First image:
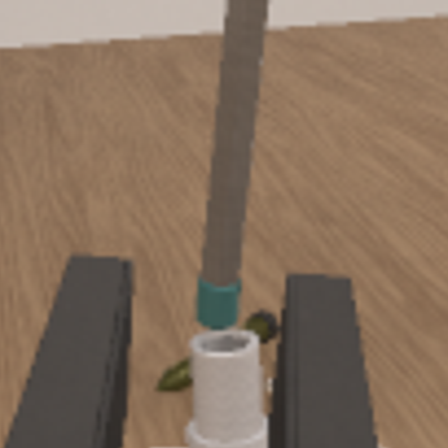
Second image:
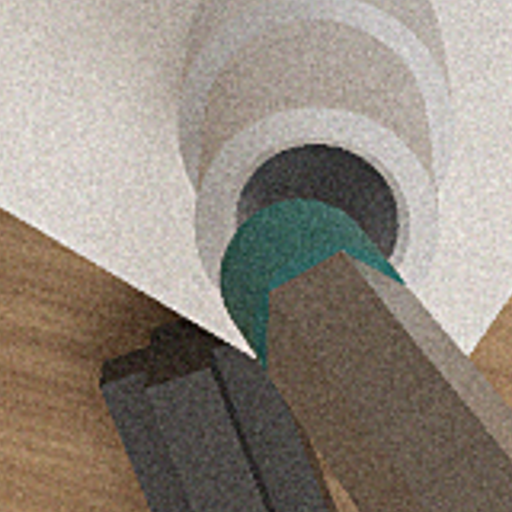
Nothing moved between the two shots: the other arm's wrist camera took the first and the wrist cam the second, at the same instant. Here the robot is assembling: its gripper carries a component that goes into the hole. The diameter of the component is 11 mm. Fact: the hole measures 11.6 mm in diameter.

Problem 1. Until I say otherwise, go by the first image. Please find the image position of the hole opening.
[224, 342]
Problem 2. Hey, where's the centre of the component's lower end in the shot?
[215, 320]
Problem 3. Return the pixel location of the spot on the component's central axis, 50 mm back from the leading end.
[233, 141]
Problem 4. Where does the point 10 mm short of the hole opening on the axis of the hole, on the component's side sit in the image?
[222, 304]
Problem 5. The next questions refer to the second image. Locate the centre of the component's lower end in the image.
[293, 271]
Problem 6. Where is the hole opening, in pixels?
[317, 226]
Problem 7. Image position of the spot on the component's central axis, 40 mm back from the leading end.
[447, 475]
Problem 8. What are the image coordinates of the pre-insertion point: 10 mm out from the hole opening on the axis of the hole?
[317, 274]
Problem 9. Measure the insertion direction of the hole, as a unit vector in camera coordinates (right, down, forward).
[-0.08, -0.45, 0.89]
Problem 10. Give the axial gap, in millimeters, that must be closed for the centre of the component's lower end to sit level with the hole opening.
5.5 mm
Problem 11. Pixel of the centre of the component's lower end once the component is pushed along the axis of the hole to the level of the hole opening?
[294, 245]
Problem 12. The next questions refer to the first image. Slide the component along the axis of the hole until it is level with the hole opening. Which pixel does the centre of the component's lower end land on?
[216, 341]
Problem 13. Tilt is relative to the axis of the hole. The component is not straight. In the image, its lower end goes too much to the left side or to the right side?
left
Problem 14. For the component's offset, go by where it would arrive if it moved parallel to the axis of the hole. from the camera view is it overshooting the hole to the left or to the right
to the left
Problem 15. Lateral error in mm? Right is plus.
-2.0 mm
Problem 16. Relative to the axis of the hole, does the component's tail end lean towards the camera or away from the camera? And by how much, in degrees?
towards, 11°
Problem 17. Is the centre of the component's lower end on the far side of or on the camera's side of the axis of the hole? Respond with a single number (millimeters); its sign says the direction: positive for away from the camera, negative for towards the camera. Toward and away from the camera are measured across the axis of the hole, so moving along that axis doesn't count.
0.9
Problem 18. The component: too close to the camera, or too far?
Too far
